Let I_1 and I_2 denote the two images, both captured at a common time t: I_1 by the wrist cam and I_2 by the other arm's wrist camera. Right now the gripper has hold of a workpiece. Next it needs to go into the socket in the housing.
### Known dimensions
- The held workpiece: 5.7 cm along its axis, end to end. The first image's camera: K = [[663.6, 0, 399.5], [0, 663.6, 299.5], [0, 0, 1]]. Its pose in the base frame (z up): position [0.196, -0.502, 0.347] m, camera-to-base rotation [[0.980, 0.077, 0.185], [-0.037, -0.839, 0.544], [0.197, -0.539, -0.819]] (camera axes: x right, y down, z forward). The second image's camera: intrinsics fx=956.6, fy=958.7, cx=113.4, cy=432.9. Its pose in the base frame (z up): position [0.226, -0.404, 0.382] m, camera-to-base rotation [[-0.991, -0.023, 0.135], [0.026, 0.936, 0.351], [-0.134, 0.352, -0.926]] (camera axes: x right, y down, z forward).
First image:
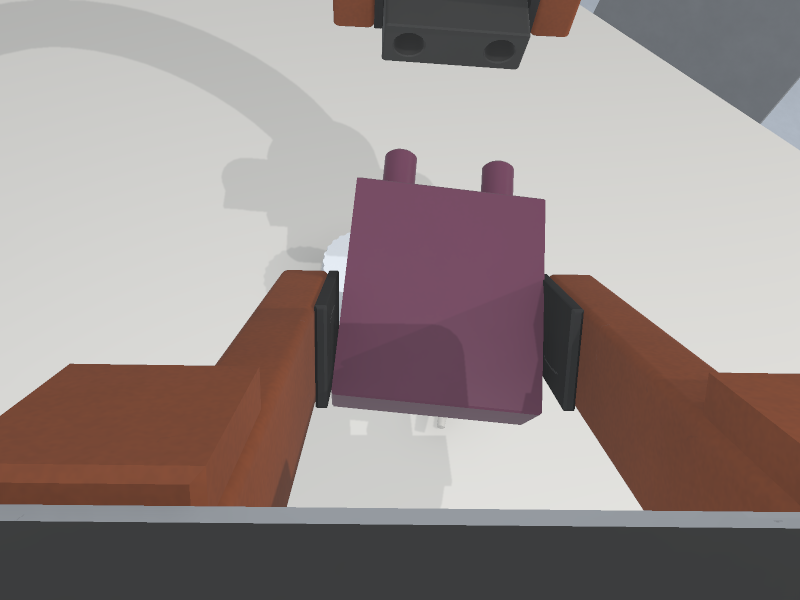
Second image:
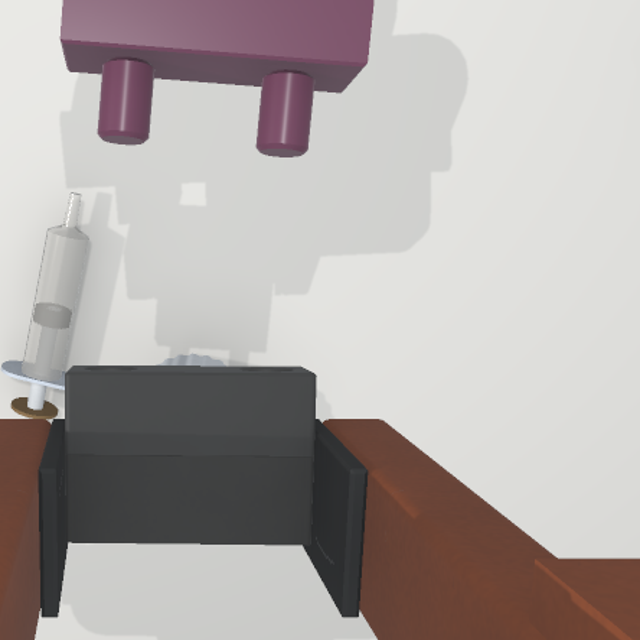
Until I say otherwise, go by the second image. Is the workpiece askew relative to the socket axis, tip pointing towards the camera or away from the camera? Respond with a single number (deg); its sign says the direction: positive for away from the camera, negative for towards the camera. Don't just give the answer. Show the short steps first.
If it were straight, the workpiece would be seen about 98° from end-on
It's seen about 101° from end-on
Its back end leans 101 - 98 = 3° away from the camera, so its tip points towards the camera
Answer: -3

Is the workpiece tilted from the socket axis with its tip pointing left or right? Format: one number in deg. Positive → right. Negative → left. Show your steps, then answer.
Tip at (202, 146)
10 mm back along its center line: (208, 72)
If it were straight, that would be at (203, 71)
The difference has a component of 5.4 px right
At about 7.27 px/mm, that's 5.4 / 7.27 = 0.7 mm
Its back end leans asin(0.7 / 10) = 4° that way, so its tip points left
Answer: -4

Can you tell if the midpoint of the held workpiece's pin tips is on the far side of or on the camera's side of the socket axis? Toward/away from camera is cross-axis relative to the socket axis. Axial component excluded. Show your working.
The second image: tip at (202, 146), socket at (188, 368)
The first image: tip at (449, 161), socket at (454, 48)
Let g be the gap along the axis, d the offset away from the second image's camera, and s the offset to the right in the second image
s ≈ 1.4 mm
In the second image it looks 30.9 mm out along the axis: 1.0 g + 0.08 d = 30.9
In the first image it looks 23.9 mm out along the axis: 0.75 g + 0.64 d - 0.16 s = 23.9
Solving: g = 30.8 mm, d = 1.6 mm
Answer: Far side

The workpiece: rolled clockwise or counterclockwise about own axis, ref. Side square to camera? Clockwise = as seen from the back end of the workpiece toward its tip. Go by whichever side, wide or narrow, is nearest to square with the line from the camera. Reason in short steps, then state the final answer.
Across its tip, its midline runs from (97, 138) to (306, 155)
Square to the camera, that would run from (98, 139) to (307, 153)
So it's rolled about 3° counterclockwise
Answer: Counterclockwise

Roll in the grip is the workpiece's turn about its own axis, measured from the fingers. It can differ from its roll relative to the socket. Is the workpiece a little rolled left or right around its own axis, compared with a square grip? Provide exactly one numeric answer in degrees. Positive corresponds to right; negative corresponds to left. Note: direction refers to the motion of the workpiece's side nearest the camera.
-4

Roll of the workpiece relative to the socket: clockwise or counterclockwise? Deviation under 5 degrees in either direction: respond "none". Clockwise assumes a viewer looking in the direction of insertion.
none
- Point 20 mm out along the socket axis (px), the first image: (456, 117)
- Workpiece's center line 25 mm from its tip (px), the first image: (442, 263)
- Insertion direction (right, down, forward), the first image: [0.01, -0.93, 0.36]
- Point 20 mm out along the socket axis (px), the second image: (190, 225)
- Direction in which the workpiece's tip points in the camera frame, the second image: [-0.08, 0.99, 0.10]
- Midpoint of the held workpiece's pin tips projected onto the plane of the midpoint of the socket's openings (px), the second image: (198, 368)
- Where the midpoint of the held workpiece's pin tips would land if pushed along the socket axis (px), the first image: (447, 53)
